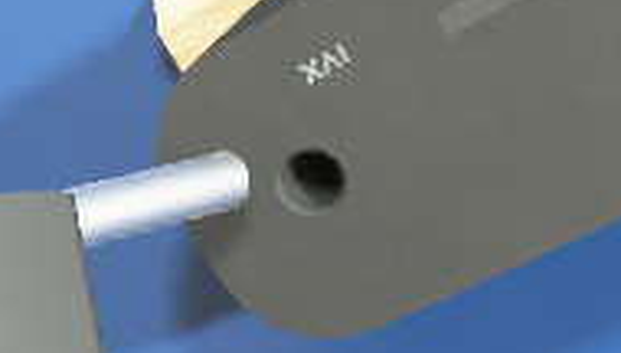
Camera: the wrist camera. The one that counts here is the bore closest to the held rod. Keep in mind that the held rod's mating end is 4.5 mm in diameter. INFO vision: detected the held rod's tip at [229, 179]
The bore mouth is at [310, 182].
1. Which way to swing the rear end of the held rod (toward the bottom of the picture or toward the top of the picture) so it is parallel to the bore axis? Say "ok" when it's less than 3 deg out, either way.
ok

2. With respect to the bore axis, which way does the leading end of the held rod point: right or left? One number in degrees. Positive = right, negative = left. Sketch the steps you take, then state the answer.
Leading end at [229, 179]
10 mm back along its center line: [130, 204]
If it were straight, that would be at [191, 224]
The difference has a component of 68.5 px left
At about 13.08 px/mm, that's 68.5 / 13.08 = 5.2 mm
Its rear end leans asin(5.2 / 10) = 31° that way, so its leading end points right
Final answer: 31

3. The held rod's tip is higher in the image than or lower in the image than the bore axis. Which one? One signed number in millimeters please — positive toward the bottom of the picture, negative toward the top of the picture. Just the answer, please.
-0.2
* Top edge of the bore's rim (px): [313, 153]
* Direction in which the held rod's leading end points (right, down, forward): [0.83, -0.25, 0.49]
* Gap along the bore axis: 2.7 mm
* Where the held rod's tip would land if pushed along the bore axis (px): [238, 168]
